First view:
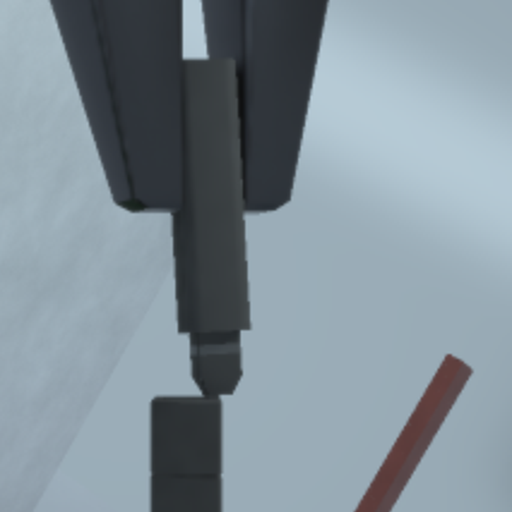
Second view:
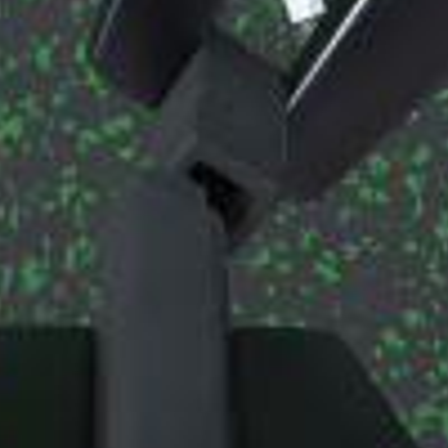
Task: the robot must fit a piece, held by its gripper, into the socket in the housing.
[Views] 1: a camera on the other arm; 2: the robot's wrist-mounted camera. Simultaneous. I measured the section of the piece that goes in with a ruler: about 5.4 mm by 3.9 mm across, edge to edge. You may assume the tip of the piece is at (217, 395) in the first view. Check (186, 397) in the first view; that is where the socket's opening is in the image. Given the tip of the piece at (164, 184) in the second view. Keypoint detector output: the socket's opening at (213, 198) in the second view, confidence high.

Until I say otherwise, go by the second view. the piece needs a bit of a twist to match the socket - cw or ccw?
cw

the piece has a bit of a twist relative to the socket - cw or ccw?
ccw

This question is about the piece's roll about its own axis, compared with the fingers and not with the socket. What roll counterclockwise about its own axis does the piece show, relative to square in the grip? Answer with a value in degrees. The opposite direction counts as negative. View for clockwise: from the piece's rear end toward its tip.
-19

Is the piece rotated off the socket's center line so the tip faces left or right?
Left

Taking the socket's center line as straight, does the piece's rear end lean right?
Yes

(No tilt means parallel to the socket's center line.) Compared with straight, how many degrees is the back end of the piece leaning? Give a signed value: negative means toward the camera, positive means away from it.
+2°

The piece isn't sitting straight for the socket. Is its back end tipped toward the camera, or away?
Away
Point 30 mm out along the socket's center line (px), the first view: (188, 148)
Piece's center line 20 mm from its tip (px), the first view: (208, 230)
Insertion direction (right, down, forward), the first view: [-0.01, 1.00, -0.03]
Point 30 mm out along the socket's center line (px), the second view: (197, 415)
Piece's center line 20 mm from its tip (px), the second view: (163, 328)
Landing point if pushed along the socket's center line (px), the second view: (164, 183)
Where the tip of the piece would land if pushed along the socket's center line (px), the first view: (217, 397)
